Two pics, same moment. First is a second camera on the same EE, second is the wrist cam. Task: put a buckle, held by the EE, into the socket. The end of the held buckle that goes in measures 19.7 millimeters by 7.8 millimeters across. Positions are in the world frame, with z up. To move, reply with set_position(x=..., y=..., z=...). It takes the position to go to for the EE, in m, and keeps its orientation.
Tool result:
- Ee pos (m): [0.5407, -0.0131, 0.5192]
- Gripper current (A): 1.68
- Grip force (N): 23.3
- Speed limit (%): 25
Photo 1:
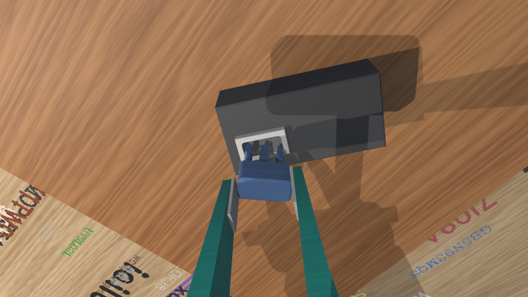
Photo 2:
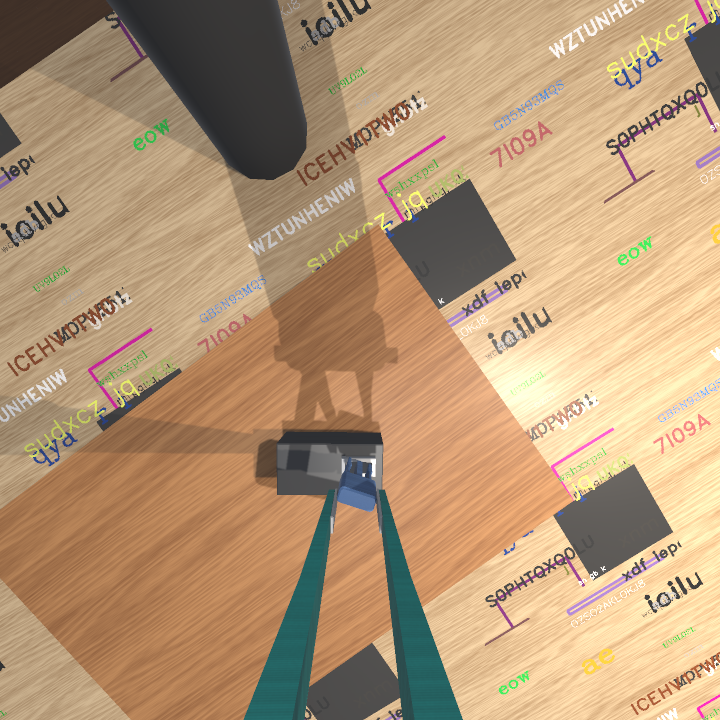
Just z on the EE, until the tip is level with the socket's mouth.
set_position(x=0.5407, y=-0.0131, z=0.5186)
